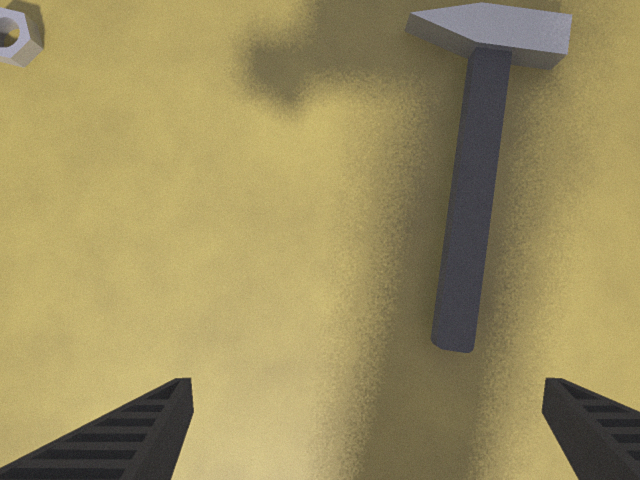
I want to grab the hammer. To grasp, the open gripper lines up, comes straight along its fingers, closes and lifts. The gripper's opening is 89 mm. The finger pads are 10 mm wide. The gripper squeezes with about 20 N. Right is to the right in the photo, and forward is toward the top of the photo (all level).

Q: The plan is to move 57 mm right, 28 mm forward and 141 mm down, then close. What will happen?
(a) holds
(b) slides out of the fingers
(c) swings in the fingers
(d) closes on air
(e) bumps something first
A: c
